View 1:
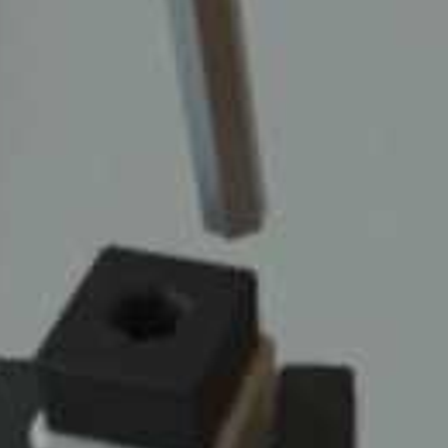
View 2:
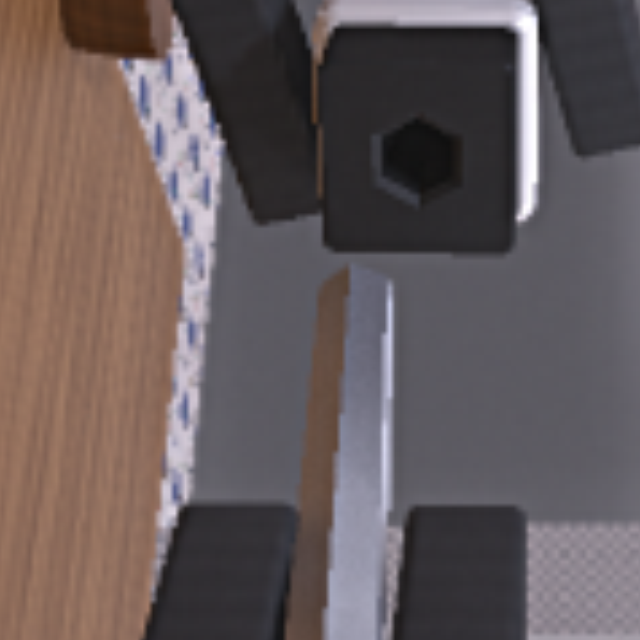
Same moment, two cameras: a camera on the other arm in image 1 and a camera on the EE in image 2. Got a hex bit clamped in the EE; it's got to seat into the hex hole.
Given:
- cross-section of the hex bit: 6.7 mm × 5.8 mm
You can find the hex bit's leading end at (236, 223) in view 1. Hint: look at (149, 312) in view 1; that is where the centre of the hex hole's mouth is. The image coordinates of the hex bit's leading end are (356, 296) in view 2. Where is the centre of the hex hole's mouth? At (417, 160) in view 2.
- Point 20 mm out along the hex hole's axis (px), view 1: (129, 139)
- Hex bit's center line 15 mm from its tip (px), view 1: (217, 95)
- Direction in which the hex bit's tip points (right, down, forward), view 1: [0.07, 0.82, 0.57]
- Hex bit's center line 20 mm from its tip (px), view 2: (349, 414)
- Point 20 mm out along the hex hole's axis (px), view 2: (397, 263)
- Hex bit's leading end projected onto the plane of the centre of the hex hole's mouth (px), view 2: (360, 280)
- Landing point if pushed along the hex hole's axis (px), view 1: (237, 247)

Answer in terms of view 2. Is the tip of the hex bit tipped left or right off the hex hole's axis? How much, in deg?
4° left

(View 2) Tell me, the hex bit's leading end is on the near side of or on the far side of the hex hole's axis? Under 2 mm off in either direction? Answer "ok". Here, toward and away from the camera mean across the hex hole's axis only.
Far side

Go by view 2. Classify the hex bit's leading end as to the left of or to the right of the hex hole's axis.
Left

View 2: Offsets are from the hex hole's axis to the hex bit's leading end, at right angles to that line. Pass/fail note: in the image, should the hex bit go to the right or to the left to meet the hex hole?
To the right

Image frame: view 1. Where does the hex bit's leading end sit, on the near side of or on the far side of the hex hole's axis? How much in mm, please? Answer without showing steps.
8 mm to the far side
